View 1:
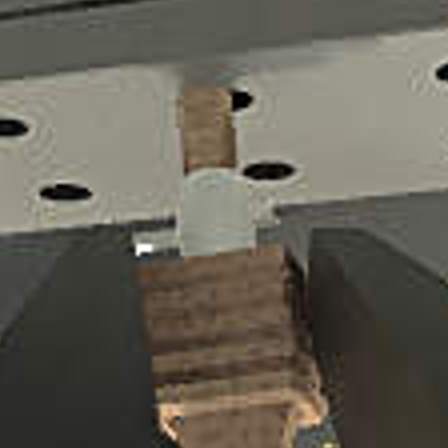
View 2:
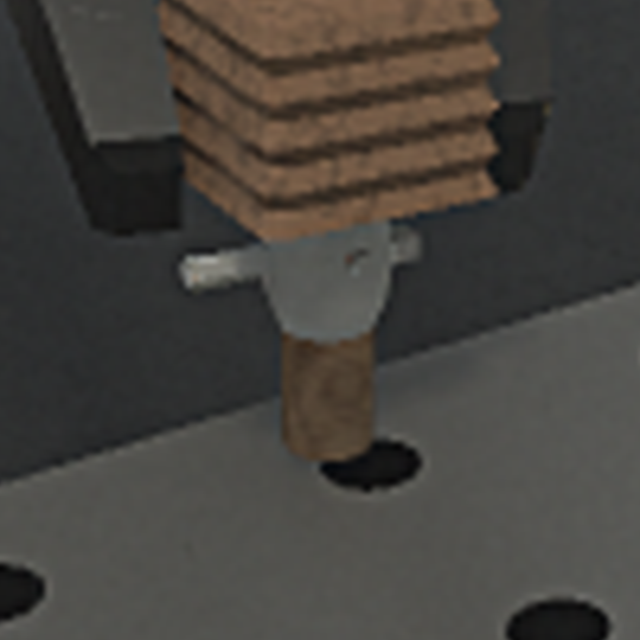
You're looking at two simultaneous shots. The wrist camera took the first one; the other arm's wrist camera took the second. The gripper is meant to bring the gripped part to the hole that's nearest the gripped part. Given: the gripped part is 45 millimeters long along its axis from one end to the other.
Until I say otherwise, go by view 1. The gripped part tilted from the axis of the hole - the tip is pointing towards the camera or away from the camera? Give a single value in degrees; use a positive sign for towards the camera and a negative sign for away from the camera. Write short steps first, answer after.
If it were straight, the gripped part would be seen about 67° from end-on
It's seen about 65° from end-on
Its back end leans 67 - 65 = 2° towards the camera, so its tip points away from the camera
Answer: -2

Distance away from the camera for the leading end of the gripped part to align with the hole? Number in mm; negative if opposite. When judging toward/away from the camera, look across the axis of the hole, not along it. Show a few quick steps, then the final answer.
View 1: tip at (204, 97), hole at (223, 100)
View 2: tip at (328, 441), hole at (371, 464)
Let g be the gap along the axis, d the offset away from view 1's camera, and s the offset to the right in view 1
s ≈ -2.1 mm
In view 1 it looks -0.4 mm out along the axis: 0.92 g + 0.38 d = -0.4
In view 2 it looks 1.8 mm out along the axis: 0.84 g - 0.53 d + 0.14 s = 1.8
Solving: g = 0.7 mm, d = -2.8 mm
Answer: 2.8

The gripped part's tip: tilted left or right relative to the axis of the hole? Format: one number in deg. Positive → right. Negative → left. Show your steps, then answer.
Tip at (204, 97)
30 mm back along its center line: (229, 367)
If it were straight, that would be at (212, 371)
The difference has a component of 17.0 px right
At about 9.96 px/mm, that's 17.0 / 9.96 = 1.7 mm
Its back end leans asin(1.7 / 30) = 3° that way, so its tip points left
Answer: -3
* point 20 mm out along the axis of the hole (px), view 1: (230, 276)
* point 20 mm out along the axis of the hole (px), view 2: (357, 214)
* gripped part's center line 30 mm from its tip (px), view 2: (325, 44)
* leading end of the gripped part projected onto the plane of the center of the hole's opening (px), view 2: (328, 450)
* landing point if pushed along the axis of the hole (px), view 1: (203, 91)
